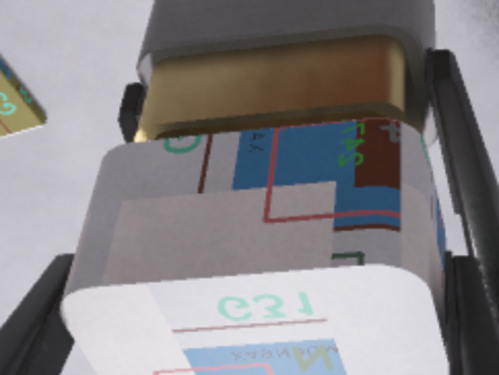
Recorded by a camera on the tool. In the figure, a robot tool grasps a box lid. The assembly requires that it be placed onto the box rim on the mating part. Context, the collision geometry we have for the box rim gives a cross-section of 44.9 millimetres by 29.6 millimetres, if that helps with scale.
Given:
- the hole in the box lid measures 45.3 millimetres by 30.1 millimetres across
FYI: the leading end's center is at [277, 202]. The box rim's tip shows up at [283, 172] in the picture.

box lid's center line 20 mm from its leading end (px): [264, 318]
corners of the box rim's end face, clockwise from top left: [127, 127], [401, 98], [428, 214], [180, 236]
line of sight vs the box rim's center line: 52°
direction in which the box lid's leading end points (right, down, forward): [0.03, -0.63, 0.78]
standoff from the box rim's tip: 10 mm
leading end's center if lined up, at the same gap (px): [277, 223]
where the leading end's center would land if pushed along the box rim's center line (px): [283, 152]
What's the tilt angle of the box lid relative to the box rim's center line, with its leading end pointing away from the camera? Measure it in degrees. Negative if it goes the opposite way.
0
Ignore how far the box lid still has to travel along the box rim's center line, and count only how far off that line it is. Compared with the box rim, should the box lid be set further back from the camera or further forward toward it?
Further back
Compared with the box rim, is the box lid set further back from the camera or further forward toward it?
Further forward
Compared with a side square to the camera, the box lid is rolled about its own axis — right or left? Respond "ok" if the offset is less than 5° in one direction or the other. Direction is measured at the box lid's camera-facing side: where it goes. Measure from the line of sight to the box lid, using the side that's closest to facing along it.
left
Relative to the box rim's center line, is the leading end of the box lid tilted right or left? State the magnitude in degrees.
0°
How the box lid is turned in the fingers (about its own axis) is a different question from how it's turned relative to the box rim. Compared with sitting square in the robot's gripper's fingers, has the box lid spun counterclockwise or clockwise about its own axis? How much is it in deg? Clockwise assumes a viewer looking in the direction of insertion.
counterclockwise, 8°
